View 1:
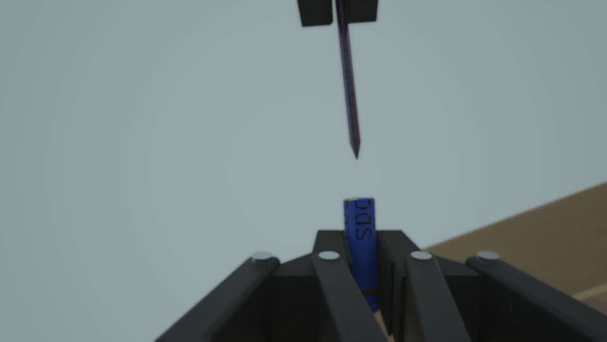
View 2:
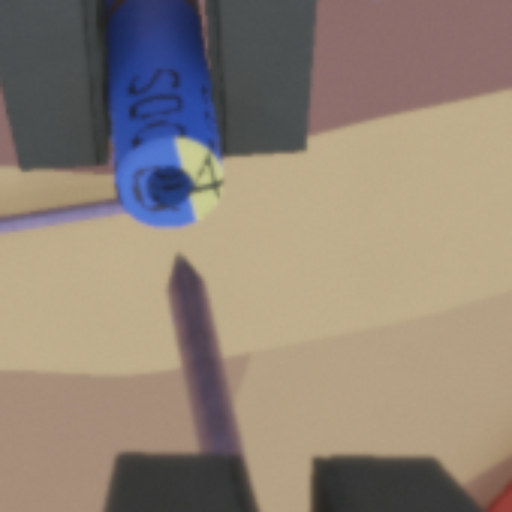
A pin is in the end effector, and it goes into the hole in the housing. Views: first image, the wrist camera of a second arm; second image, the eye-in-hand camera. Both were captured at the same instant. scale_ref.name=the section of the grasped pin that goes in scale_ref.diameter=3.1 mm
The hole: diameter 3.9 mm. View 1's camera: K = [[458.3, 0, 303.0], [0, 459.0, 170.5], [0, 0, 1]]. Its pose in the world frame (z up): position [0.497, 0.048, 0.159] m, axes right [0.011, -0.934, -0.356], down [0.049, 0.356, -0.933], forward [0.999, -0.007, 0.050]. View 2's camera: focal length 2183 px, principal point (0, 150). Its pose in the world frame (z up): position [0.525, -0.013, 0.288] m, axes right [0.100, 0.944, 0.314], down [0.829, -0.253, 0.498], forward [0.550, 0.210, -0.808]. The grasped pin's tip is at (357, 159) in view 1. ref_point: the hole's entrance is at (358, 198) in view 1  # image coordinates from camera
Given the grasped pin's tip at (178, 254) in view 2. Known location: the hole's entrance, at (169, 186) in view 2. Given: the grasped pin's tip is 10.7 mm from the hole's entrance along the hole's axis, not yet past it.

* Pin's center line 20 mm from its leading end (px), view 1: (349, 87)
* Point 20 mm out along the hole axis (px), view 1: (355, 126)
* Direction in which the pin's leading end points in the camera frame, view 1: [0.10, 0.99, -0.04]
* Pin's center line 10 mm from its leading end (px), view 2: (196, 334)
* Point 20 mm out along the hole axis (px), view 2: (184, 340)
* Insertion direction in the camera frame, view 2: [0.01, -0.54, 0.84]
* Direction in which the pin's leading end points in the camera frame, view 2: [-0.05, -0.54, 0.84]
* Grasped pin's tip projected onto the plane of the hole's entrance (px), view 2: (171, 176)
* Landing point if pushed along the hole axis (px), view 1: (358, 198)
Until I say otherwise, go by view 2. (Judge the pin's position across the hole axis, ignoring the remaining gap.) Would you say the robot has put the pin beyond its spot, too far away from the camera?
No
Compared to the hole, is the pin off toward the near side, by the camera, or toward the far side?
Toward the near side, 1.0 mm.
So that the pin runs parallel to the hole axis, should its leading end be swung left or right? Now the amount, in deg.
3.7° right
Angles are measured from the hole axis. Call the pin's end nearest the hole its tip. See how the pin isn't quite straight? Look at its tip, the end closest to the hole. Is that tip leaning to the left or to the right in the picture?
Left
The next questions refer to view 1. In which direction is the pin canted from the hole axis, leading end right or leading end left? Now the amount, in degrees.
3.7° right
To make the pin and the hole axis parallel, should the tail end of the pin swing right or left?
Right
